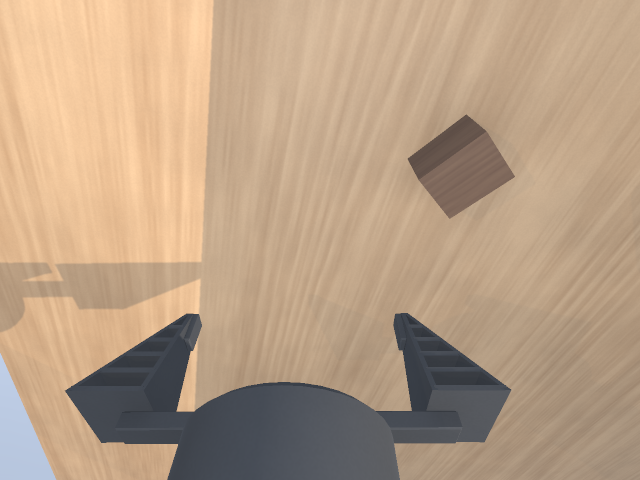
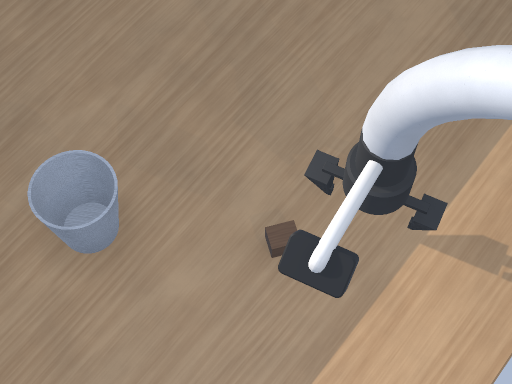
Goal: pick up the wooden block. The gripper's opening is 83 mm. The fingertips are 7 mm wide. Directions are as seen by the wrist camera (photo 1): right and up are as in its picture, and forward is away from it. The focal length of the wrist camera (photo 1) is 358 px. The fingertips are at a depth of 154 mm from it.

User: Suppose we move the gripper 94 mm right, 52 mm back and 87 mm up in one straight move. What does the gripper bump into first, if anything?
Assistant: Nothing
